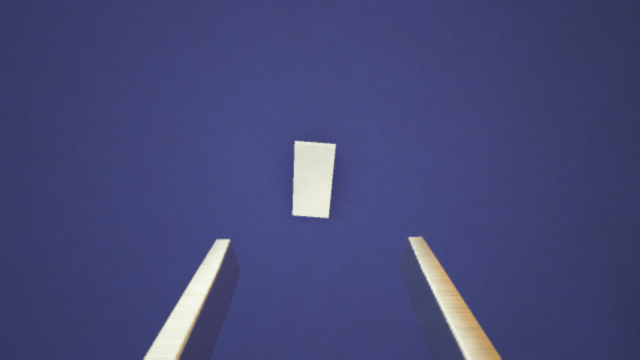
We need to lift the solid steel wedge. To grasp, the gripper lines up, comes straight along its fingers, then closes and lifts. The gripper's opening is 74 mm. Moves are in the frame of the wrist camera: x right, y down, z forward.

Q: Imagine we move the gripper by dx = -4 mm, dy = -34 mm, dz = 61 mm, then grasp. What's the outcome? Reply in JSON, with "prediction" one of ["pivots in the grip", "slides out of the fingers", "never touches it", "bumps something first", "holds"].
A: {"prediction": "never touches it"}

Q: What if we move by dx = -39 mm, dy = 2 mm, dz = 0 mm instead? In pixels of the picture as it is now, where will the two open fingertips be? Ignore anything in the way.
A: [148, 261] and [315, 258]

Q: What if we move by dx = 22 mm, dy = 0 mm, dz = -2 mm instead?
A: [286, 258] and [456, 256]

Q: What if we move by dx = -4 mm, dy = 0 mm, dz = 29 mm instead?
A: [247, 240] and [379, 238]
